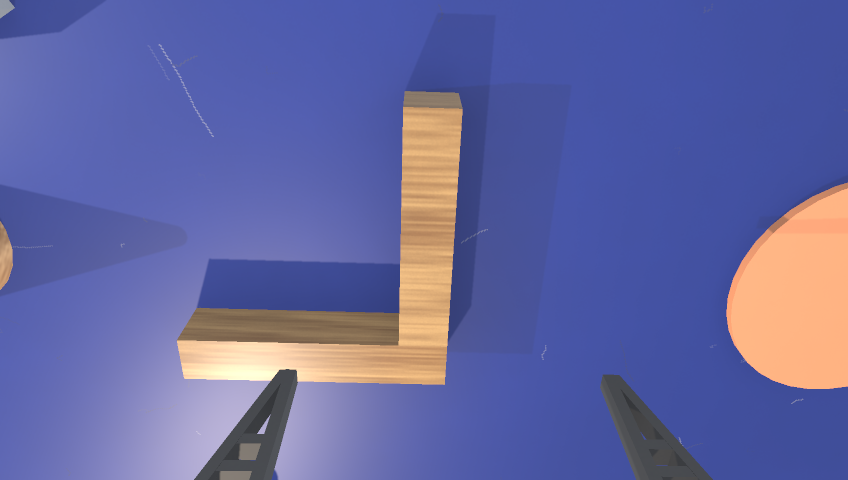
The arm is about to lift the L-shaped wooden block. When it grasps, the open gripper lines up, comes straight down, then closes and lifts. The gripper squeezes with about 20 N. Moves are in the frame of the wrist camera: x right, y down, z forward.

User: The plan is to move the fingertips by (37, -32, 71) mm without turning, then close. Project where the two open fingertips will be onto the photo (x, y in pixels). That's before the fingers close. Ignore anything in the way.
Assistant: (435, 247) and (642, 251)

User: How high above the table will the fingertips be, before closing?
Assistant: 11 mm

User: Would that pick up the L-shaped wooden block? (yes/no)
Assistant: no

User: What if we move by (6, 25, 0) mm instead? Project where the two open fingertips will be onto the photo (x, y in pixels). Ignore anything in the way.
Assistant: (318, 474) and (622, 478)

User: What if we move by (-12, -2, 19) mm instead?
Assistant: (271, 355) and (541, 359)
